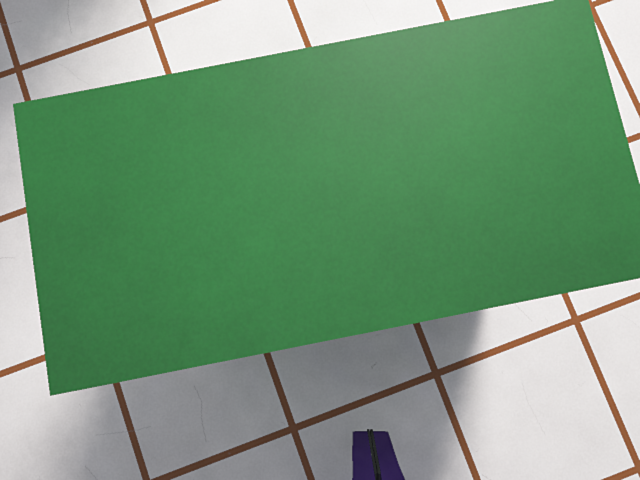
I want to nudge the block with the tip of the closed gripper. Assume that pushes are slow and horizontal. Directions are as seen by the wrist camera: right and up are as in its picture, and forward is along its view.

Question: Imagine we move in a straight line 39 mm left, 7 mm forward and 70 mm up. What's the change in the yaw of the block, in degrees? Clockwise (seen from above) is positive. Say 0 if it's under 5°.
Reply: 32
